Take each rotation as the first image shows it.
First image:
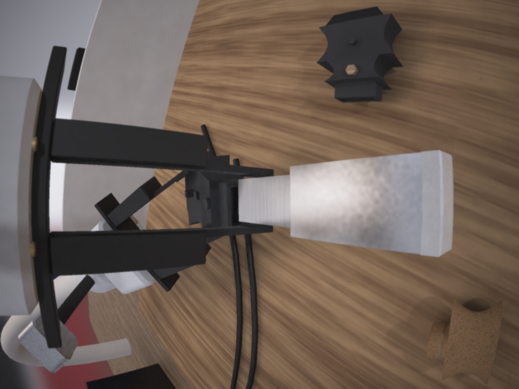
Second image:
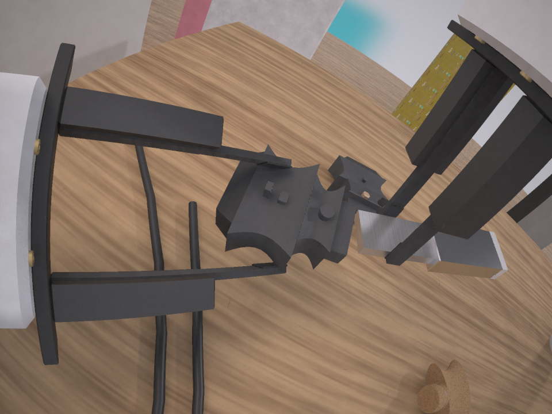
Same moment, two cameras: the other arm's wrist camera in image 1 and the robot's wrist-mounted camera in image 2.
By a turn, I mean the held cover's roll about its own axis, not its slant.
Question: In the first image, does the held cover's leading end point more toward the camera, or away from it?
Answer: toward
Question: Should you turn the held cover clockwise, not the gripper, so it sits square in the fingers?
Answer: no
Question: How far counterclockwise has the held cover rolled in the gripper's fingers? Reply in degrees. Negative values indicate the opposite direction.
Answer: -29.9
